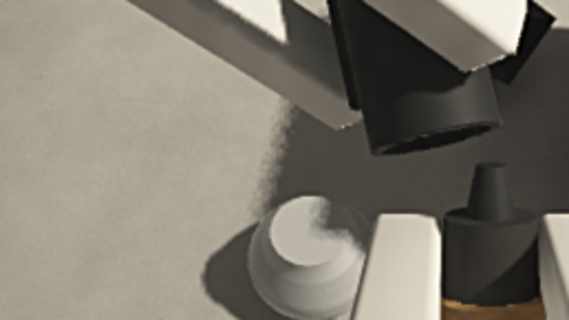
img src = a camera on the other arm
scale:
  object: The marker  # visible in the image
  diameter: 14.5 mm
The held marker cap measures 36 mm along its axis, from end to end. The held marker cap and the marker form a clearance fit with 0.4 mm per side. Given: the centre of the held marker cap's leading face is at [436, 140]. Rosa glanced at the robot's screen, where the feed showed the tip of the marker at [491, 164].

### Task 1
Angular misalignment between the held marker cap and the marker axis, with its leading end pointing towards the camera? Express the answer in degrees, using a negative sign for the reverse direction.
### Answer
15
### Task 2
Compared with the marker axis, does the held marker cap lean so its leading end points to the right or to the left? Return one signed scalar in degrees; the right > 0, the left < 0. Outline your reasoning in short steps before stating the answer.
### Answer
Leading end at [436, 140]
10 mm back along its center line: [420, 70]
If it were straight, that would be at [436, 67]
The difference has a component of 16.8 px to the left
At about 7.36 px/mm, that's 16.8 / 7.36 = 2.3 mm
Its back end leans asin(2.3 / 10) = 13° that way, so its leading end points to the right
Answer: 13
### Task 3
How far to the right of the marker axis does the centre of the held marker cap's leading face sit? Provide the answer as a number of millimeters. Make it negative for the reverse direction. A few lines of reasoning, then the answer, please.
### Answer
Leading end at [436, 140], marker at [491, 164]
Gap along the axis ≈ 3.6 mm
Pushed straight on, it lands at [436, 166]
Its miss has a component of 54.3 px to the left
Scale that way ≈ 7.27 px/mm
Offset = 54.3 / 7.27 = 7.5 mm
Answer: -7.5
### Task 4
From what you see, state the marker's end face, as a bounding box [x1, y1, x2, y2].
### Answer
[475, 162, 506, 167]
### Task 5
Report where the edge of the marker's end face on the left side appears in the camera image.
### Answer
[475, 164]
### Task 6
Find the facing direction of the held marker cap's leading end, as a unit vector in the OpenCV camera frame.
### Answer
[0.23, 0.97, -0.03]
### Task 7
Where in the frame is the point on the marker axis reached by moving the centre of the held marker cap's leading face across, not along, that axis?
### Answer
[491, 138]
